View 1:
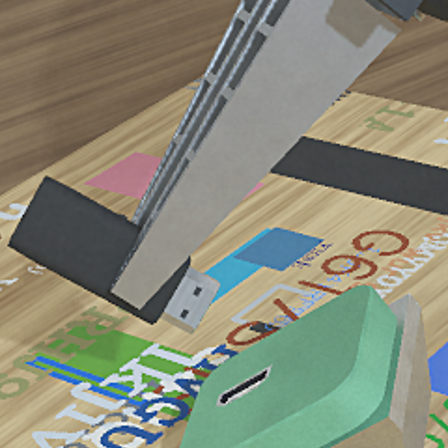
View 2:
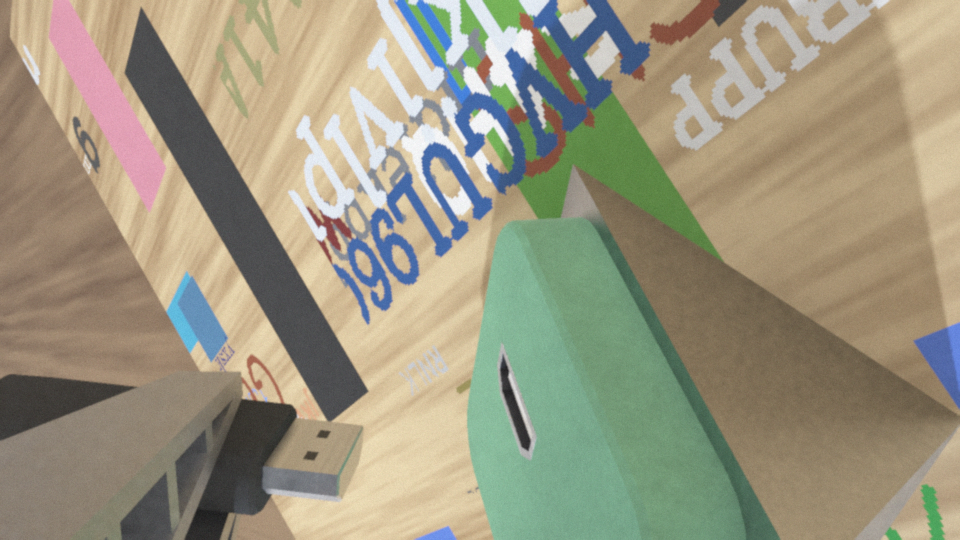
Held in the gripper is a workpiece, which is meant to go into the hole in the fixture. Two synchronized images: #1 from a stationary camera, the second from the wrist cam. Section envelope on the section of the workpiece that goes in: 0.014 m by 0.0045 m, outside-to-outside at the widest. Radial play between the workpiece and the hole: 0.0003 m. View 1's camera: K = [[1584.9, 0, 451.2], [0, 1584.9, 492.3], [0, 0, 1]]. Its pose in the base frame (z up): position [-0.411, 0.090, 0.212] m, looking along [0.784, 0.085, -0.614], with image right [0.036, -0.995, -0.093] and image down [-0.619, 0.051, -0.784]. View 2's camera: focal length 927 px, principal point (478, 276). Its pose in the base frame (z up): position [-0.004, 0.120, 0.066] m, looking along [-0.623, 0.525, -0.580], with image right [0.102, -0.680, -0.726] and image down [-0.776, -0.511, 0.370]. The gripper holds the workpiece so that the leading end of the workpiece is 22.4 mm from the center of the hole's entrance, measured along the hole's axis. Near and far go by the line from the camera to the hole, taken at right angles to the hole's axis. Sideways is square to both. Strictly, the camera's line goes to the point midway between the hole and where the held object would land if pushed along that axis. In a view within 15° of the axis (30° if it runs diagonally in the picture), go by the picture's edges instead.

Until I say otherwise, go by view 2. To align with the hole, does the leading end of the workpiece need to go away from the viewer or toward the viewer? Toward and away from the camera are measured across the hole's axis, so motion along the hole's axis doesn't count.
Away
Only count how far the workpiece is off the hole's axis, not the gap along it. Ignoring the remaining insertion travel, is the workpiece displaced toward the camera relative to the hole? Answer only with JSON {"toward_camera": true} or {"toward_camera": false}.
{"toward_camera": true}
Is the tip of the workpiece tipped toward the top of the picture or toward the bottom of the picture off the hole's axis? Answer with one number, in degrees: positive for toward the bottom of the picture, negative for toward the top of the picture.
13
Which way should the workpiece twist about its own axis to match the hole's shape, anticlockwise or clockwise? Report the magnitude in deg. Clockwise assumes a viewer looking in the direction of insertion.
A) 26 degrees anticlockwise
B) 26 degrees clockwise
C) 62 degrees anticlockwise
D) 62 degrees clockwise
B
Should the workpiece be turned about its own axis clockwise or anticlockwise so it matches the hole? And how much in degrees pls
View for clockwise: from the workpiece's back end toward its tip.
Clockwise, 26 degrees
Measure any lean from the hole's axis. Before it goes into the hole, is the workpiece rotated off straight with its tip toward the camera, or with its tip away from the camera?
It's rotated with its tip toward the camera.
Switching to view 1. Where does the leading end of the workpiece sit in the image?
(205, 309)
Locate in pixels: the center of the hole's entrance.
(242, 388)
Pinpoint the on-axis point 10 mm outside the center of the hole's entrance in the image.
(217, 359)
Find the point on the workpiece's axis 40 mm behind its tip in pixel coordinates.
(52, 224)
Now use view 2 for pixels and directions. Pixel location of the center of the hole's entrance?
(514, 405)
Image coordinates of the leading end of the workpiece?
(351, 466)
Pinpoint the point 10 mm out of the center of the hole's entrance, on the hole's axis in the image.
(440, 412)
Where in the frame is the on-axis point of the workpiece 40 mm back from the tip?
(29, 428)
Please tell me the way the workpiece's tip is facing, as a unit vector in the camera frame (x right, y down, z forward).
[0.99, 0.10, -0.05]
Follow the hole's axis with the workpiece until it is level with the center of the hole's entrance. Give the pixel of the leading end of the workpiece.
(529, 445)
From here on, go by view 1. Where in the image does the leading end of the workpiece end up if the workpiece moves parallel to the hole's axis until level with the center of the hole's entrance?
(264, 375)
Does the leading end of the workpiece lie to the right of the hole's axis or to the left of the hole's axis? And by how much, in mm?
Right, 6.0 mm
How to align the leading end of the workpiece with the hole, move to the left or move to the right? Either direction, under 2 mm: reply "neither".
Left
